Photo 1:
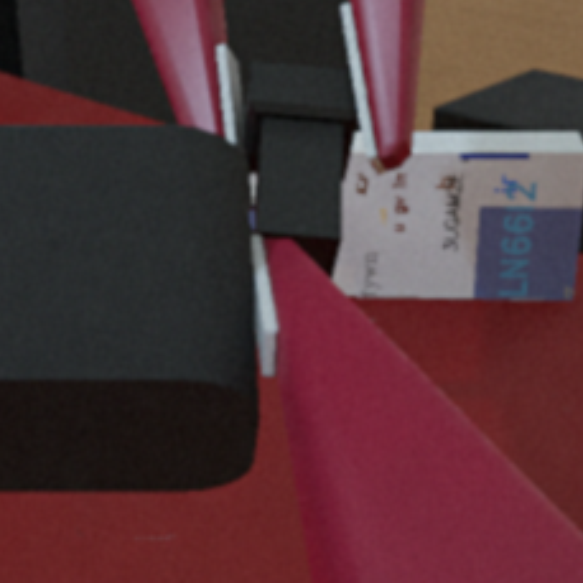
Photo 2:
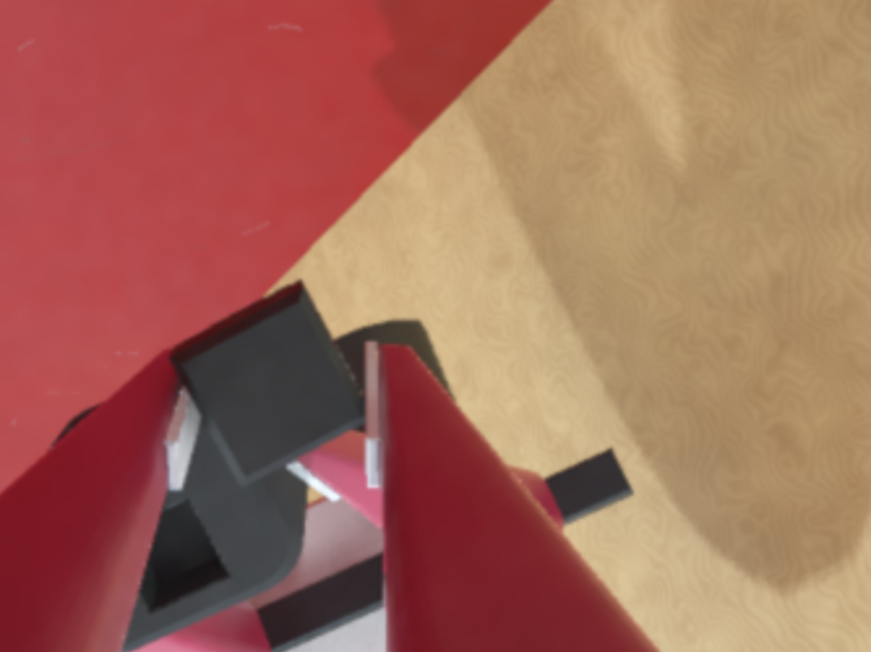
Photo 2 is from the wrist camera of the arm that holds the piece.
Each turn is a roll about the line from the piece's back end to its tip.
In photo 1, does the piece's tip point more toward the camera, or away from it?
Toward

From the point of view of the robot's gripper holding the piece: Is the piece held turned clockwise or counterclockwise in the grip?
Counterclockwise
